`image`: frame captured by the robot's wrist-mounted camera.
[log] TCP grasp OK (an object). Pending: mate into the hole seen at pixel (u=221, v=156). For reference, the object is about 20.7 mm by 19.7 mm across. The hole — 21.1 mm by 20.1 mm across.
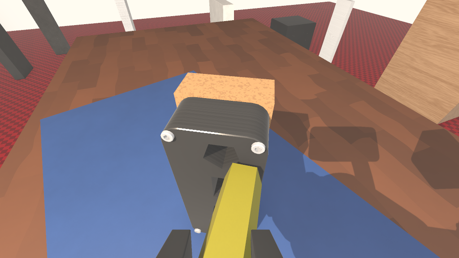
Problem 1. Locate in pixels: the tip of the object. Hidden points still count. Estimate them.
(243, 175)
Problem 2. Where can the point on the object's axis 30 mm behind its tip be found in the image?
(231, 228)
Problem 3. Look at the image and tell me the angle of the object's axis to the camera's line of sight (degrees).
48°
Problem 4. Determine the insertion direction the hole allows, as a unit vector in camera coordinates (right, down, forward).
[0.17, -0.68, 0.71]
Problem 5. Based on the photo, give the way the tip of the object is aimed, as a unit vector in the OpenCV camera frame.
[0.23, -0.55, 0.80]
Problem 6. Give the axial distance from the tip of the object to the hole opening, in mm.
4 mm
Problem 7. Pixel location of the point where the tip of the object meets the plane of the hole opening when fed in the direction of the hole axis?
(244, 169)
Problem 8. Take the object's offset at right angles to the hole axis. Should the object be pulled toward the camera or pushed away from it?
pulled
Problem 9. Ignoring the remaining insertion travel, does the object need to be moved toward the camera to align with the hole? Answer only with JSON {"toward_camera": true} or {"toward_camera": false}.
{"toward_camera": true}
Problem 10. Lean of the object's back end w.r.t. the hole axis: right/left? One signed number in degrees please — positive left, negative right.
+4
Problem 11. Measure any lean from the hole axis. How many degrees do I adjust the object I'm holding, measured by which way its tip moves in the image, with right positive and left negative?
-4°
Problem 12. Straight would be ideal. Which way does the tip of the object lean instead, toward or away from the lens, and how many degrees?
Away from the lens, 9°
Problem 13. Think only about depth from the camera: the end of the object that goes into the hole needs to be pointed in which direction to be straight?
Toward the camera
